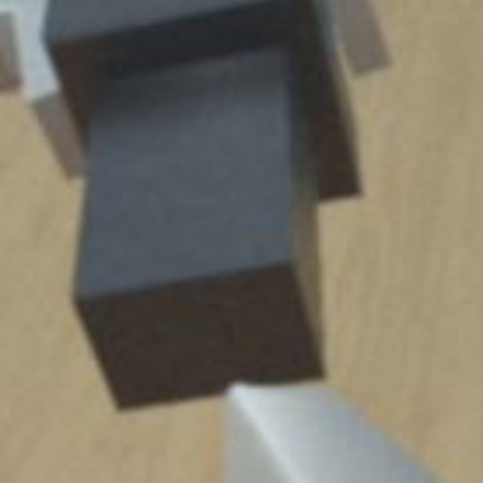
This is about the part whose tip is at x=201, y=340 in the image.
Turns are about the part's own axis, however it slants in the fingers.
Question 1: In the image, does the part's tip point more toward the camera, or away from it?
toward

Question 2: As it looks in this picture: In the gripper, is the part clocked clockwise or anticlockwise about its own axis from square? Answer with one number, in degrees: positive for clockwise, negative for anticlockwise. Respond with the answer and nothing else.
4
